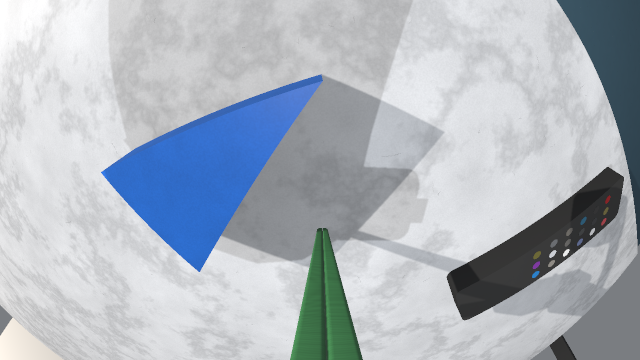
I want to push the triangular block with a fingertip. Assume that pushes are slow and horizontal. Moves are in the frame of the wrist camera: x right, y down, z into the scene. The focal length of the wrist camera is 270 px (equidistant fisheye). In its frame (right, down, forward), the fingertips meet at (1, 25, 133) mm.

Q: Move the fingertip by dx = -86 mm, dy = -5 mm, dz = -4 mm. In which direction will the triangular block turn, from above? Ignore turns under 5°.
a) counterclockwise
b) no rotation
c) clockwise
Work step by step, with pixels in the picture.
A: The push goes from (322, 230) to (164, 217).
In the picture, it goes mostly left.
The center of mass is at (201, 172). Projected to the push's height, it's at (208, 164).
The push's line passes below the center of mass.
Pushing left, below the center of mass, turns it clockwise.
Answer: c
